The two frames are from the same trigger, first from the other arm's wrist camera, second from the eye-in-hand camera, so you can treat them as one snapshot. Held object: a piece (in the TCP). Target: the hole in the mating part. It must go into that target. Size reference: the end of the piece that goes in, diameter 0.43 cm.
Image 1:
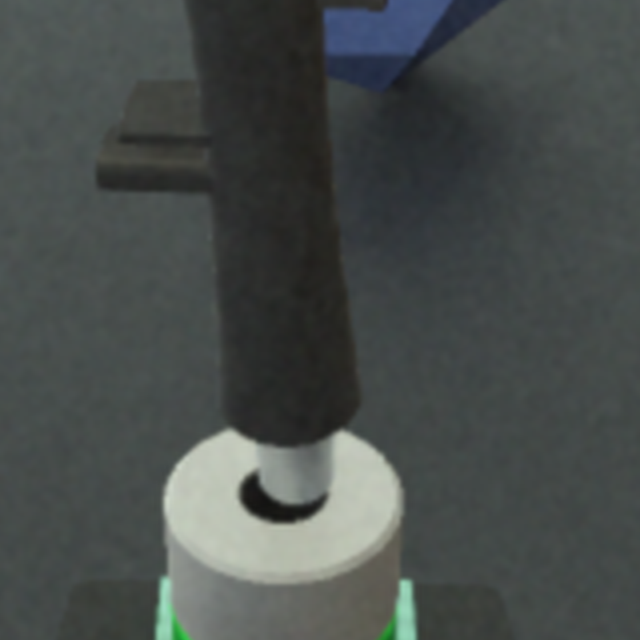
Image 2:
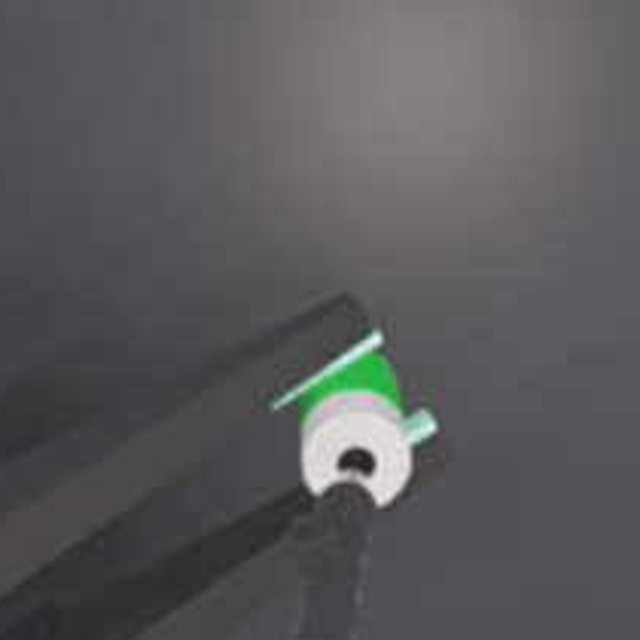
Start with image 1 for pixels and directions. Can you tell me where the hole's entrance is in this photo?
[283, 492]
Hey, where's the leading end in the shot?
[297, 476]
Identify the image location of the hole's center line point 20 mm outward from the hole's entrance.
[281, 199]
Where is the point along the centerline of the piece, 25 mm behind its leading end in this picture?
[264, 115]
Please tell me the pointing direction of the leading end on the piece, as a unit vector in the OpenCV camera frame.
[0.07, 0.76, 0.65]
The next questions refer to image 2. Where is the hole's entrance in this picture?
[356, 464]
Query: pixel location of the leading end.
[351, 484]
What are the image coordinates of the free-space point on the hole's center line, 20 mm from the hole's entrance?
[365, 543]
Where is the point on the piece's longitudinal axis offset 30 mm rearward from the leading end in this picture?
[327, 615]
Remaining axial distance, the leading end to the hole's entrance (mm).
2.5 mm
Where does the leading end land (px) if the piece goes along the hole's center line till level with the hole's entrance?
[350, 474]
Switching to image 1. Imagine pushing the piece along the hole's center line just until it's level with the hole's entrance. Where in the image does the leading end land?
[297, 509]
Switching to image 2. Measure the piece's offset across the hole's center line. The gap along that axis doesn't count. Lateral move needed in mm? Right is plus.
1.0 mm
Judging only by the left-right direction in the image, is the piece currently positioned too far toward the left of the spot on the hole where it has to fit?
Yes
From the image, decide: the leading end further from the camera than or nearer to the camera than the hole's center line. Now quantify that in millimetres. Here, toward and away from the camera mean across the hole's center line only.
Further, 1.3 mm
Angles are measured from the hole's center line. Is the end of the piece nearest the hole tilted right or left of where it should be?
right
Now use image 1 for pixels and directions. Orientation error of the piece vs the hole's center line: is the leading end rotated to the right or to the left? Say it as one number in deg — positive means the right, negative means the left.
3
